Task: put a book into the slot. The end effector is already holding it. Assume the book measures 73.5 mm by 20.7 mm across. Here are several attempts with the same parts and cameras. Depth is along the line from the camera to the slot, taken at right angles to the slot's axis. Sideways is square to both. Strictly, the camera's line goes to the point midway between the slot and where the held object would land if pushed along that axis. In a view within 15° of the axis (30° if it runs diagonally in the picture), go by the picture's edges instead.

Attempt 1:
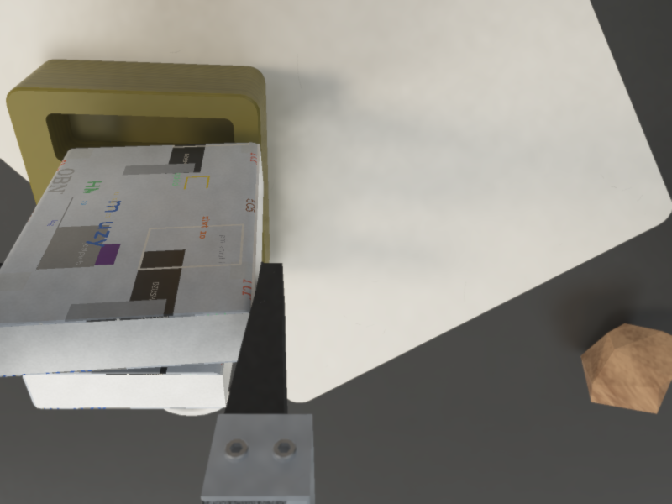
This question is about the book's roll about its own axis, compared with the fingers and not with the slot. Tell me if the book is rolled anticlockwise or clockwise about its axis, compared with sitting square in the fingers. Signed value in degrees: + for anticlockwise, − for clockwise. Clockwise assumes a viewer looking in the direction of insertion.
0
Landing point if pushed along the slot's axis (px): [175, 152]
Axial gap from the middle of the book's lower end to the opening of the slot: 14 mm

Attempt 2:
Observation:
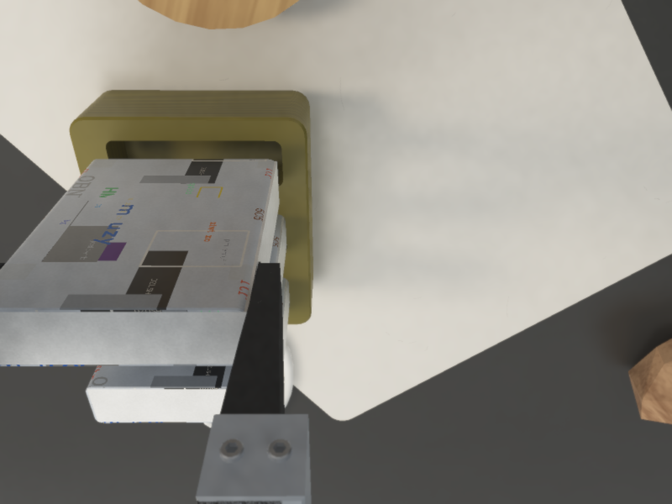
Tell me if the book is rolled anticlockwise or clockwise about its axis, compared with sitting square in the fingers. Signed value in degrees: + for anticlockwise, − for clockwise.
0
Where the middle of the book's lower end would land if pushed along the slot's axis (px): [196, 163]
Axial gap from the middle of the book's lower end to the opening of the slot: 18 mm

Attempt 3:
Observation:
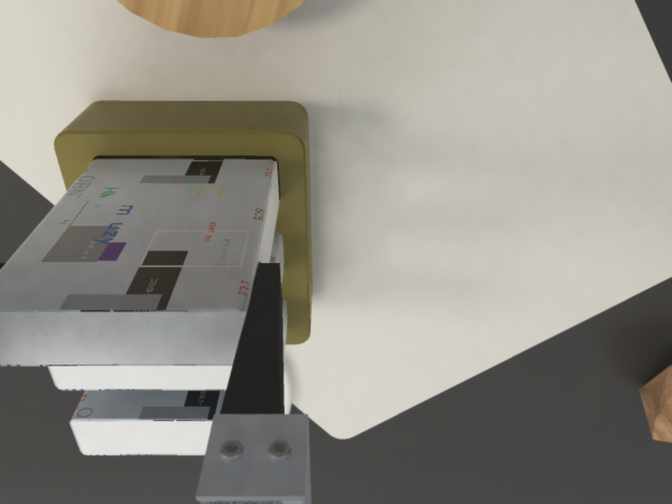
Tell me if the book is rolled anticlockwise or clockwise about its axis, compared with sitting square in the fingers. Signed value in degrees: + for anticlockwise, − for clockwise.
0
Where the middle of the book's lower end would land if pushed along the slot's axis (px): [188, 180]
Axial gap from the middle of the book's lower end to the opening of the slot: 2 mm
